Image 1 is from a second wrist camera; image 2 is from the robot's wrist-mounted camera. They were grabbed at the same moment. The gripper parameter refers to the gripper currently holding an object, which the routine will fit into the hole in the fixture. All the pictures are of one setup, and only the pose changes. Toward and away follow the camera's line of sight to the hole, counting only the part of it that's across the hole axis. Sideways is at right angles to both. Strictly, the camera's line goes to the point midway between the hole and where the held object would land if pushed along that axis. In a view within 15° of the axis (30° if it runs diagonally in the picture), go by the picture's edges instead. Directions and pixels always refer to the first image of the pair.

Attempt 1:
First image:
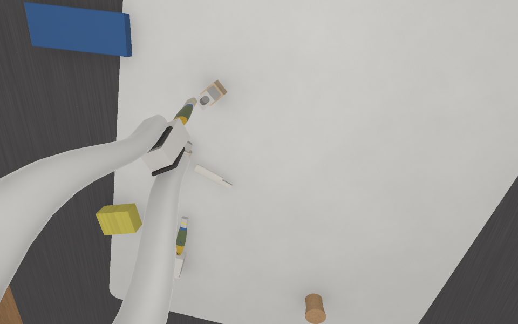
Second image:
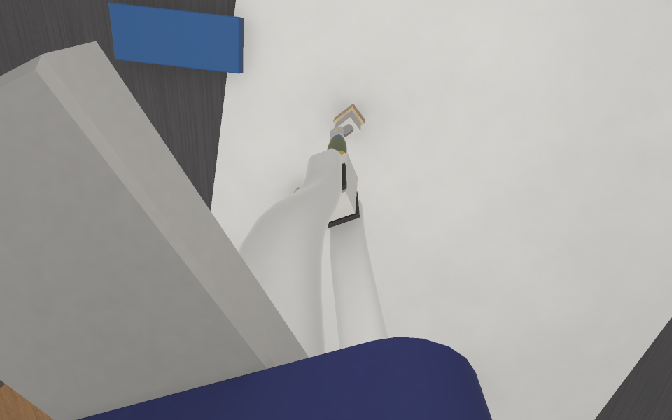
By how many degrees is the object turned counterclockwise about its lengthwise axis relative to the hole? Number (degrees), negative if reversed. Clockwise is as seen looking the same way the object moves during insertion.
-16
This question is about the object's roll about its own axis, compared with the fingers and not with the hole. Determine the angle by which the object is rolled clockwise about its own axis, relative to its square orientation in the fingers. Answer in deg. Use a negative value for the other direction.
0
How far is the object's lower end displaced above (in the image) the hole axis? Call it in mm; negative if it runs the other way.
+2.6
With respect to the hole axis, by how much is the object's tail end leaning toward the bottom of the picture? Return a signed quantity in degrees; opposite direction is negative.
+8
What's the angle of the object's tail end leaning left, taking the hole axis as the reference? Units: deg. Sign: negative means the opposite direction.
-4
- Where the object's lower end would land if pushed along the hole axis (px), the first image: (198,96)
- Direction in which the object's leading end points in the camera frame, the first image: [0.01, -0.51, 0.86]

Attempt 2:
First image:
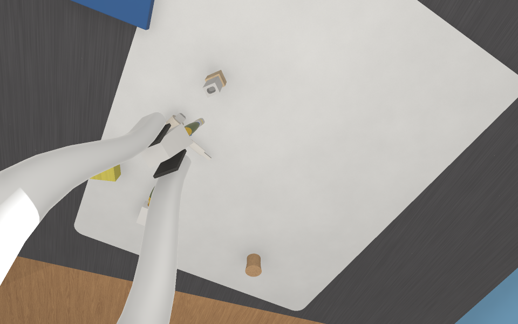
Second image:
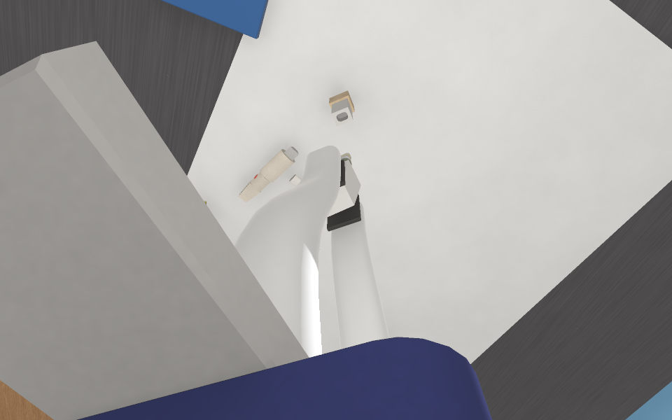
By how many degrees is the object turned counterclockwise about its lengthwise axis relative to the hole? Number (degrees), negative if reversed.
+4
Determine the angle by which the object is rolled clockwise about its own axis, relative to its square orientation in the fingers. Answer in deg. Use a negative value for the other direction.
-4
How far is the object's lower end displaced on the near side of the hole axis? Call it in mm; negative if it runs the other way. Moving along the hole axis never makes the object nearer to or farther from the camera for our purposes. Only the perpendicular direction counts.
-3.6
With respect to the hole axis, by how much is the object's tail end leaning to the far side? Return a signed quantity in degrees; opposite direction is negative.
-8
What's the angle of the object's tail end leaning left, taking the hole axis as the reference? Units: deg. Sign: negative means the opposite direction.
+9
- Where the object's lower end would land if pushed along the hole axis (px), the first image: (212,95)
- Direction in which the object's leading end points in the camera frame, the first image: [0.07, -0.31, 0.95]
